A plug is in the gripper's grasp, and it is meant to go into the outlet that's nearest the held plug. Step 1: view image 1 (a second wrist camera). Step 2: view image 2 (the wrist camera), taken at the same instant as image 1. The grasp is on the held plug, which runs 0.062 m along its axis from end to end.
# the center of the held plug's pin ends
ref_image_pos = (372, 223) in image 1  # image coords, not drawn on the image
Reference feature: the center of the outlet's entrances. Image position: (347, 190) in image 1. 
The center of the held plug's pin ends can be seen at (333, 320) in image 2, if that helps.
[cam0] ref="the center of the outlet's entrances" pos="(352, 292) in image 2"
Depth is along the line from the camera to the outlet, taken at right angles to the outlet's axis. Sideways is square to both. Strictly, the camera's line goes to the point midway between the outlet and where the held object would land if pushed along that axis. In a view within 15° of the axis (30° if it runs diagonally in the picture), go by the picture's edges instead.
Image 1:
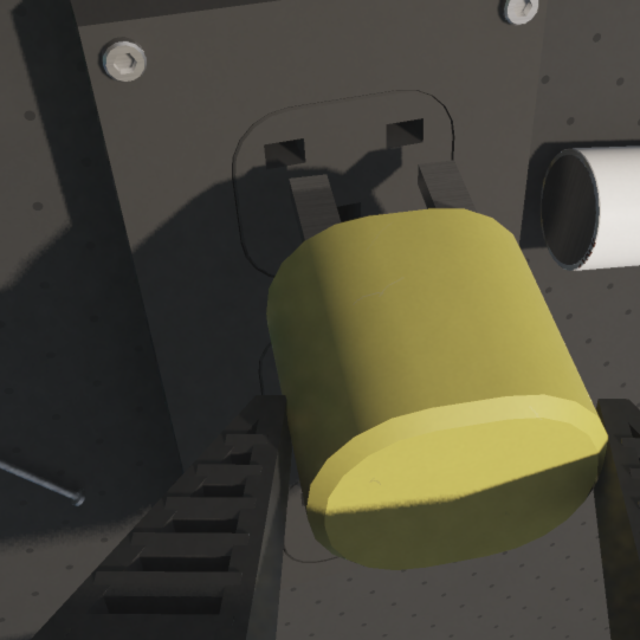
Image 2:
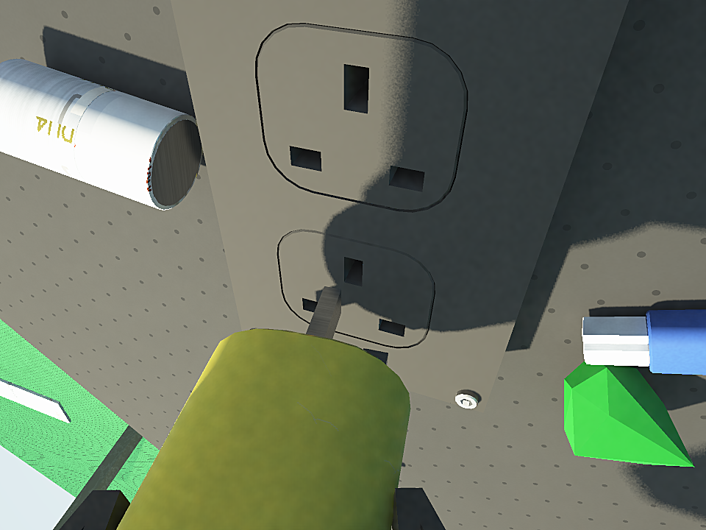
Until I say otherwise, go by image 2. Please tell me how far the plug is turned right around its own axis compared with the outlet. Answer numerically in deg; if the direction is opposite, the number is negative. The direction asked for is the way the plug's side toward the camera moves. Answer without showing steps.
0
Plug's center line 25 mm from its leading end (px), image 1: (403, 318)
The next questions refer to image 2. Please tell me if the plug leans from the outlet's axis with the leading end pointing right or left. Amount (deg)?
5 deg left
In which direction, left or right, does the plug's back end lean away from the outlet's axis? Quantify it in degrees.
5 deg right
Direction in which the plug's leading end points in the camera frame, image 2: [0.22, -0.64, 0.74]
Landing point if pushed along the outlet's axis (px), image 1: (354, 190)
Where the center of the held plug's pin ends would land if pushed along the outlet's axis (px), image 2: (347, 290)
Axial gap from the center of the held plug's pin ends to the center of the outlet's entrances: 10.6 mm
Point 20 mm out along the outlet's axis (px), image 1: (382, 253)
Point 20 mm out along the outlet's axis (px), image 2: (324, 352)
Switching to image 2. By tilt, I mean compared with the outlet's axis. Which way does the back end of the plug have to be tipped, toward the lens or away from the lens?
Away from the lens
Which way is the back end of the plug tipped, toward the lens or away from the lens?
Toward the lens
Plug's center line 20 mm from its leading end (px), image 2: (310, 387)
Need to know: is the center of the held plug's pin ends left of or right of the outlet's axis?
Left
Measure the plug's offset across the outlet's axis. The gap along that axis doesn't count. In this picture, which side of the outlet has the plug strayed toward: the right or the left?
It has strayed toward the left.
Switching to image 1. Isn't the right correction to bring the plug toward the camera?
Yes
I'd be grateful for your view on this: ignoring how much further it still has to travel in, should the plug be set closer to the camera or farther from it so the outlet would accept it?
closer
